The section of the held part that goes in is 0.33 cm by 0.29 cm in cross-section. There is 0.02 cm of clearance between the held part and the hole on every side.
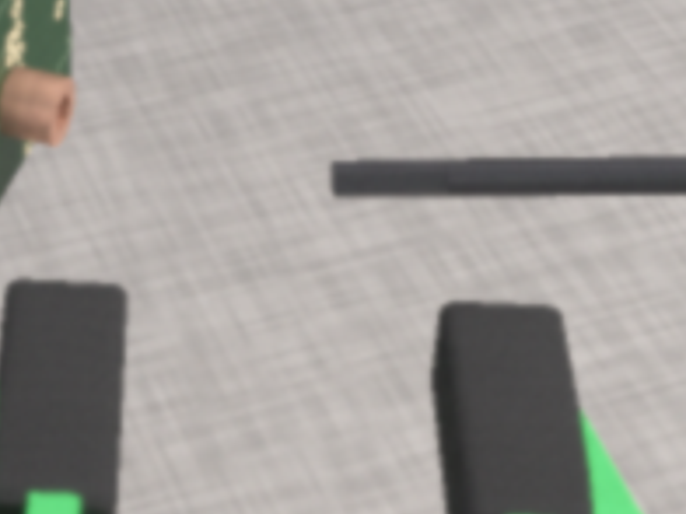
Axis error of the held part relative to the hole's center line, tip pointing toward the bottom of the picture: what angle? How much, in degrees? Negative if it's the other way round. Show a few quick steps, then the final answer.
Tip at (332, 179)
20 mm back along its center line: (570, 176)
If it were straight, that would be at (564, 234)
The difference has a component of 57.2 px toward the top of the picture
At about 12.0 px/mm, that's 57.2 / 12.0 = 4.8 mm
Its rear end leans asin(4.8 / 20) = 14° that way, so its tip points toward the bottom of the picture
Final answer: +14

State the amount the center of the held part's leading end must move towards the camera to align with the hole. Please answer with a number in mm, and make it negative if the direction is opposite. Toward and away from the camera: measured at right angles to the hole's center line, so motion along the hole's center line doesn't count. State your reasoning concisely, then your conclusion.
Tip at (332, 179), hole at (62, 112)
Gap along the axis ≈ 24.7 mm
Pushed straight in, it lands at (63, 115)
Its miss has a component of 1.3 px further from the camera
Scale that way ≈ 3.23 px/mm
Offset = 1.3 / 3.23 = 0.4 mm
Final answer: +0.4

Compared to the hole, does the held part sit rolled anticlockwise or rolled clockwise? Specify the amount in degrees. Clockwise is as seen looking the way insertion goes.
Hard to tell from this view: somewhere between 19° clockwise and 24° anticlockwise. A closer look or another angle would help.
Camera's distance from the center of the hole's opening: 21.9 cm
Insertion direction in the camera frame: [-0.93, -0.20, 0.29]
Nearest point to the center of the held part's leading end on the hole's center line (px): (332, 176)
